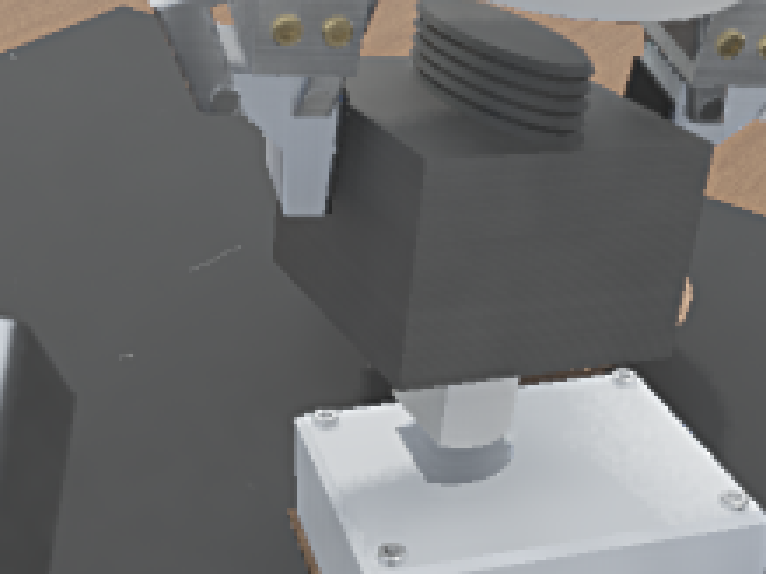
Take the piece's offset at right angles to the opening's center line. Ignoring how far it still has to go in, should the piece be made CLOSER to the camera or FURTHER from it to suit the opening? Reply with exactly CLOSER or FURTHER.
FURTHER
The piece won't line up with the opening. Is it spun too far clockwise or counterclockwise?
It's spun 9.5° too far counterclockwise.
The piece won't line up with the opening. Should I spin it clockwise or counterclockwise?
Spin it 9.5° clockwise.
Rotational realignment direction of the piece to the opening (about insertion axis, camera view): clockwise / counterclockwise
clockwise
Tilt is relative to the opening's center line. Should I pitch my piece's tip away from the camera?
Yes.
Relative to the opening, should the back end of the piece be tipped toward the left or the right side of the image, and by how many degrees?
Toward the left side, 5.4 degrees
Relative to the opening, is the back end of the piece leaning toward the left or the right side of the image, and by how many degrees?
Toward the right side, 5.4 degrees
